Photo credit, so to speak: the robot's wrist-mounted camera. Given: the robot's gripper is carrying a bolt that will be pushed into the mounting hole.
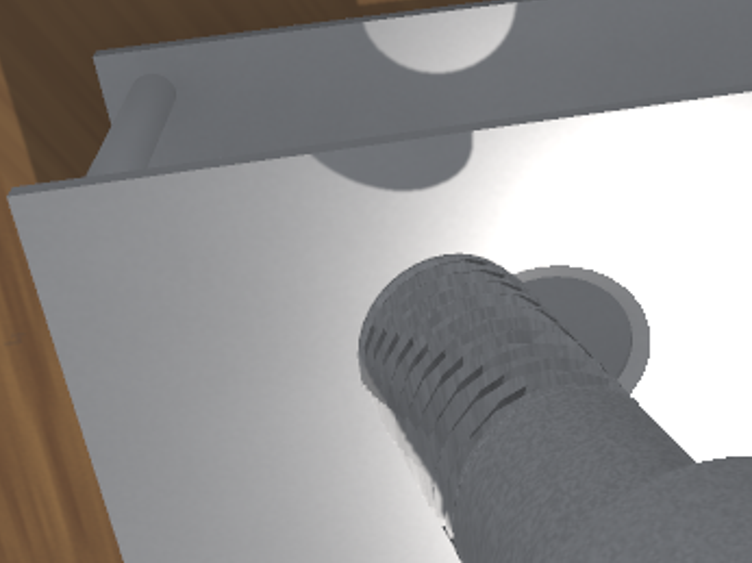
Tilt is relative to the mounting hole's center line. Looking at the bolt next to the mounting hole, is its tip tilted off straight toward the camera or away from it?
Its tip is tilted off away from the camera.
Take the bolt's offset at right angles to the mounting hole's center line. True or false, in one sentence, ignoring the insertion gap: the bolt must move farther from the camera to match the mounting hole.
True, it must move farther from the camera.
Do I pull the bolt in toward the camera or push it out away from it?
Push it out away from the camera, 14.1 mm.
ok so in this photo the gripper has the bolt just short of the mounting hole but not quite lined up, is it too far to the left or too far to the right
too far to the left
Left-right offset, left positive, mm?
9.7 mm
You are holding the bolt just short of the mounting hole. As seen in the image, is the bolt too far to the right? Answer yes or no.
No
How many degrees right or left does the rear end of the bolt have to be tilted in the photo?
17° left.
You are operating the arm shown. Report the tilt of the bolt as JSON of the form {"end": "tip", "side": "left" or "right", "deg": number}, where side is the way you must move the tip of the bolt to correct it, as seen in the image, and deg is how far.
{"end": "tip", "side": "right", "deg": 17}
